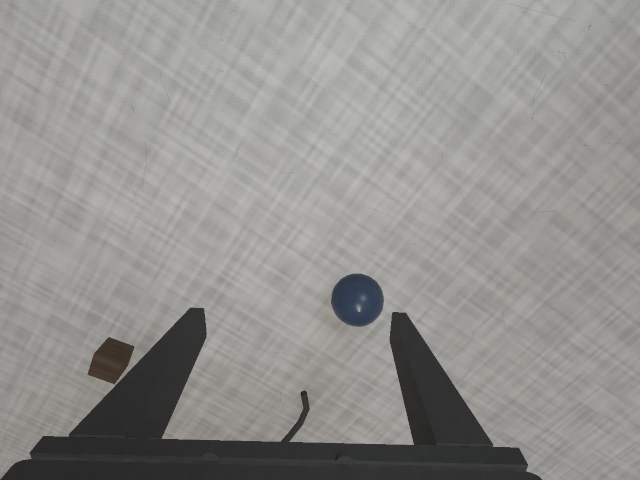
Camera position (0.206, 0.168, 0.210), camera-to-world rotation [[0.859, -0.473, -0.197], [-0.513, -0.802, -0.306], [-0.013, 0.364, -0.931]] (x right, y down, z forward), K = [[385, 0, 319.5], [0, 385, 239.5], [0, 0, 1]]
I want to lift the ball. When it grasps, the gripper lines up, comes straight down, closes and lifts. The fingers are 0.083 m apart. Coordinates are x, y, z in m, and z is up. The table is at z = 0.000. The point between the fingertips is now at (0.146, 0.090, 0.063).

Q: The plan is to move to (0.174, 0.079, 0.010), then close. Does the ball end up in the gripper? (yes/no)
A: no
